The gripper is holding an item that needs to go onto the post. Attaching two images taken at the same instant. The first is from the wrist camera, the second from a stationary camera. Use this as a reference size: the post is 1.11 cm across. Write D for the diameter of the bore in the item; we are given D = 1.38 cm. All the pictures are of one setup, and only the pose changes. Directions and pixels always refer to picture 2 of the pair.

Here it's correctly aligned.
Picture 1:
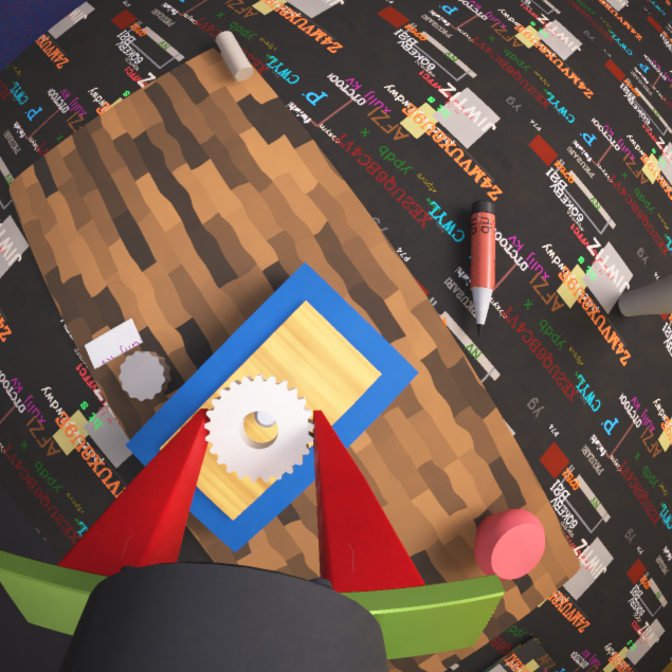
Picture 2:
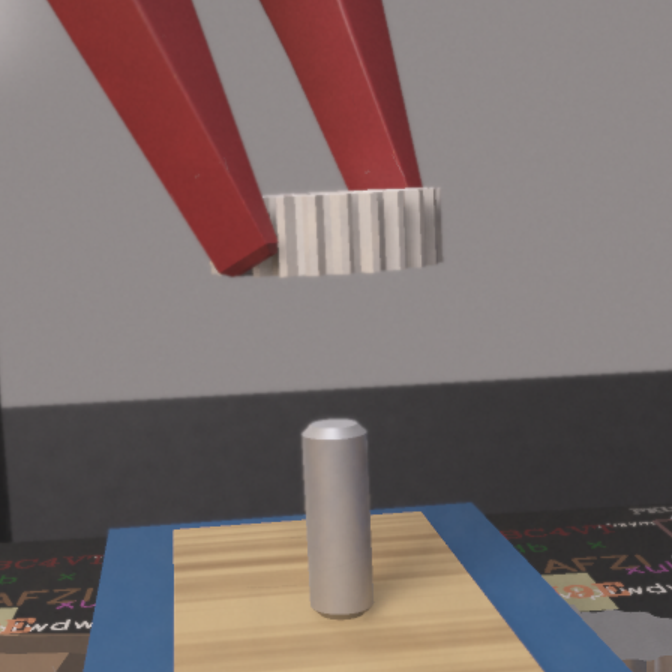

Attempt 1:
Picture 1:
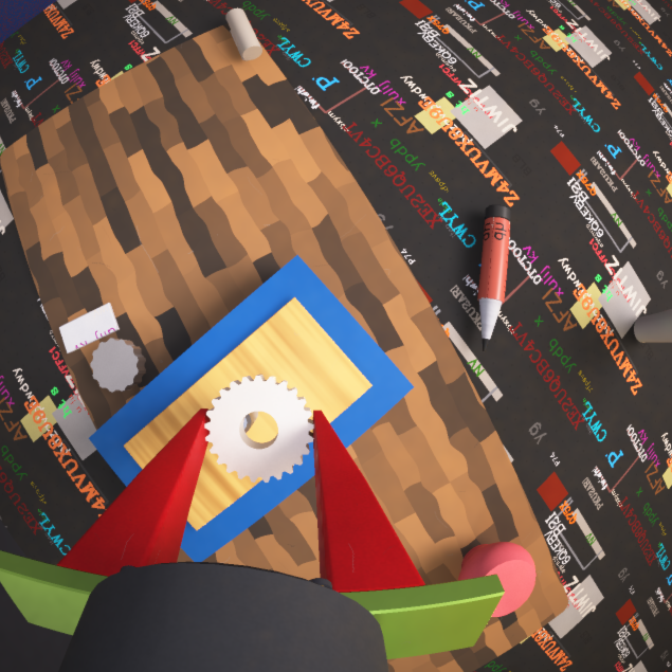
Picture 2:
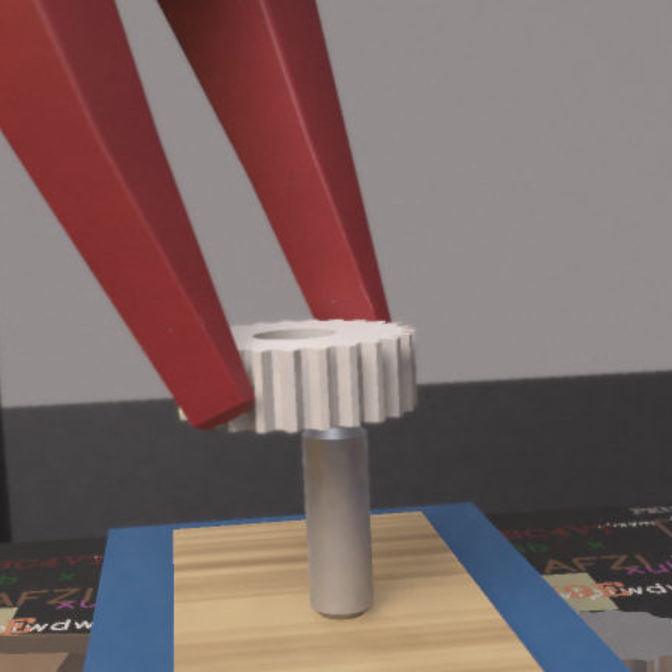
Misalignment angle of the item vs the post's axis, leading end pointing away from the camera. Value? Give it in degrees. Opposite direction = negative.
0

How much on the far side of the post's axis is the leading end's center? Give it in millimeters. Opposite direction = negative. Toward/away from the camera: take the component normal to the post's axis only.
-8

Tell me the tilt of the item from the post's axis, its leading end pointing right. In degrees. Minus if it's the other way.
0

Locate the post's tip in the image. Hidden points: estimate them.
[333, 423]

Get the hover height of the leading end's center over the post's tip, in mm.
5 mm

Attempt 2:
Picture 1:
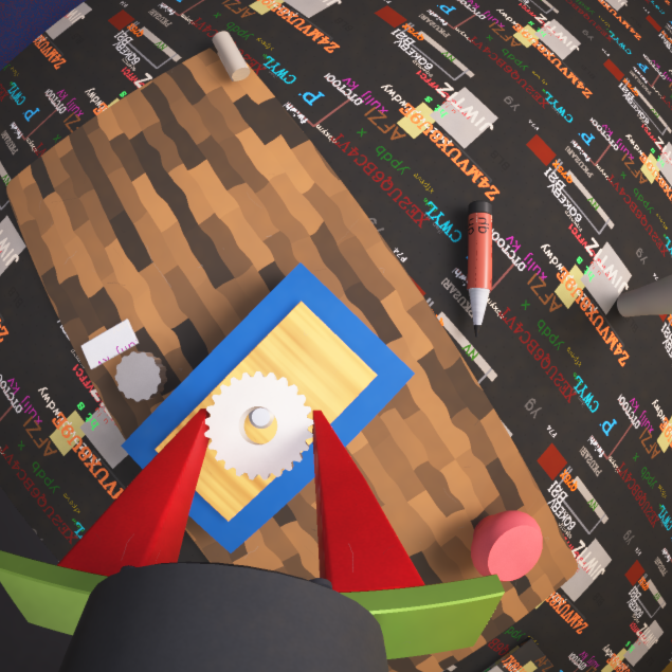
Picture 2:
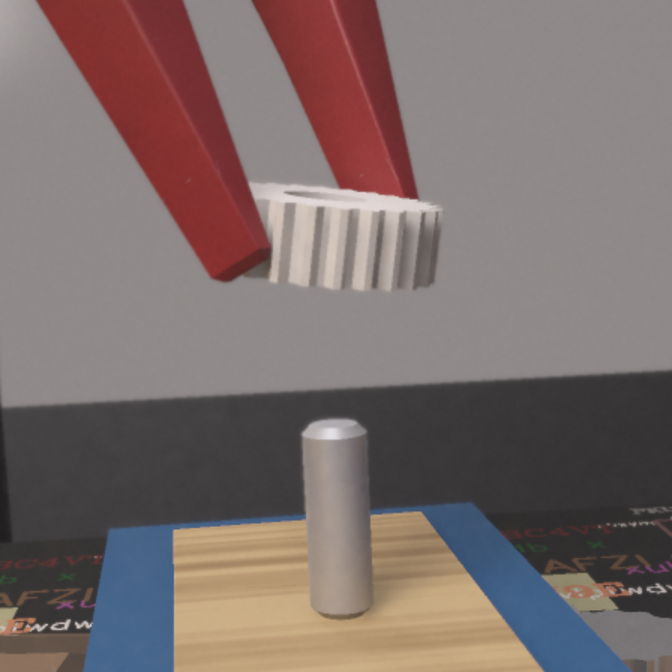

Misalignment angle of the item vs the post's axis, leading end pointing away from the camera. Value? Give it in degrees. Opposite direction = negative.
+4

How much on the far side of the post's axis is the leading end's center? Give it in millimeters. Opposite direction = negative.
-2

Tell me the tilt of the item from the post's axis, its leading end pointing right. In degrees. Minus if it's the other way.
-8

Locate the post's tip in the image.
[333, 423]

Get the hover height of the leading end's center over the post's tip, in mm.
27 mm

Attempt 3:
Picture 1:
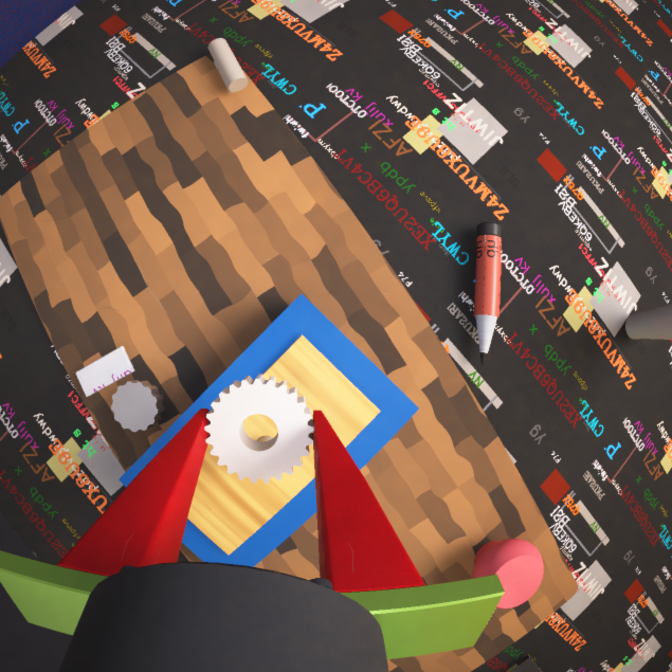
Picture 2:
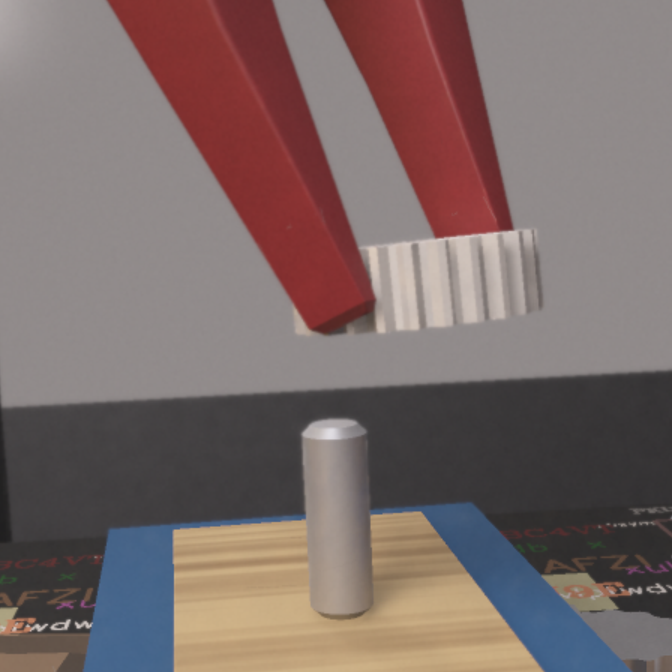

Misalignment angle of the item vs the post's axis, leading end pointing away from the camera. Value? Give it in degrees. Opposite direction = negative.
-3

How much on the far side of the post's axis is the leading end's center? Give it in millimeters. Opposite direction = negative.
-13

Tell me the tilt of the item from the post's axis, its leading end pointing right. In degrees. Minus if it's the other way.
+4

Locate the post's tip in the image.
[333, 423]

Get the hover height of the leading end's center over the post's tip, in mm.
19 mm

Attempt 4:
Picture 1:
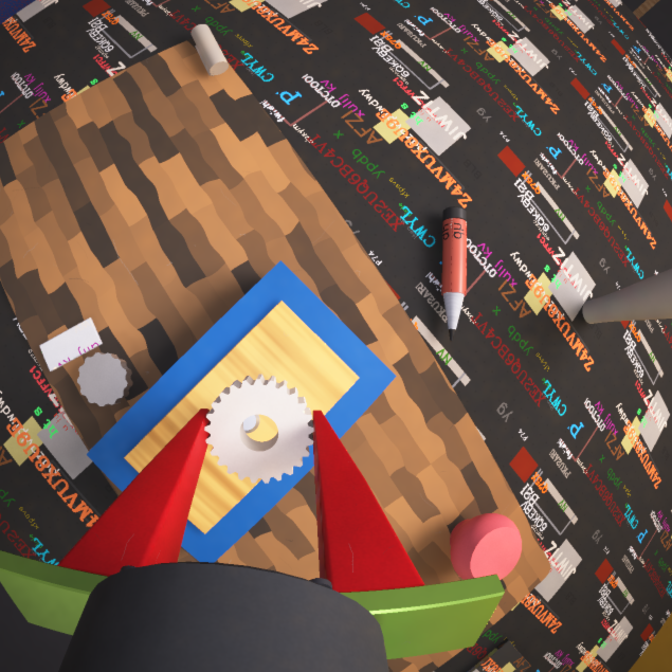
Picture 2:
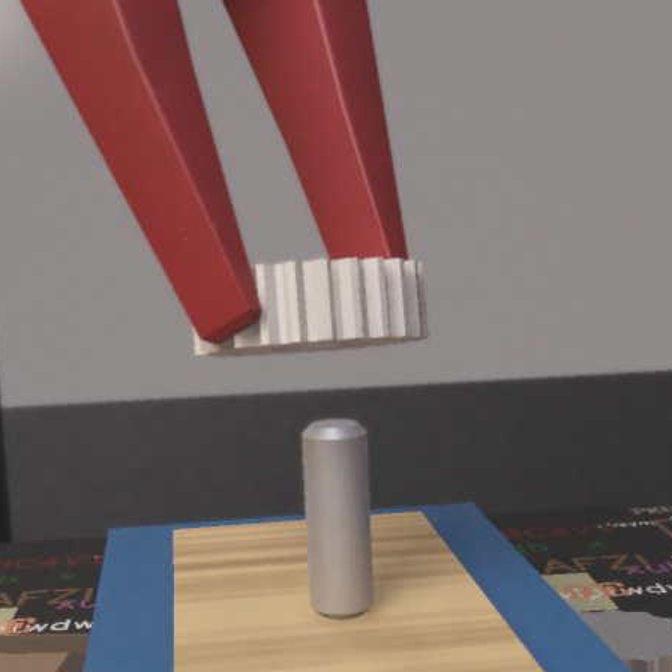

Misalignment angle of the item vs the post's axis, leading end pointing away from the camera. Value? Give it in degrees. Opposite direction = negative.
-11

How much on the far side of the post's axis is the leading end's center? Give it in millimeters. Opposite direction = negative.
-4

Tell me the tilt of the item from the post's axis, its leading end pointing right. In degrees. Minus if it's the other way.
+2

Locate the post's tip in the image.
[333, 423]

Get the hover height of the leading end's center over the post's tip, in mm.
14 mm
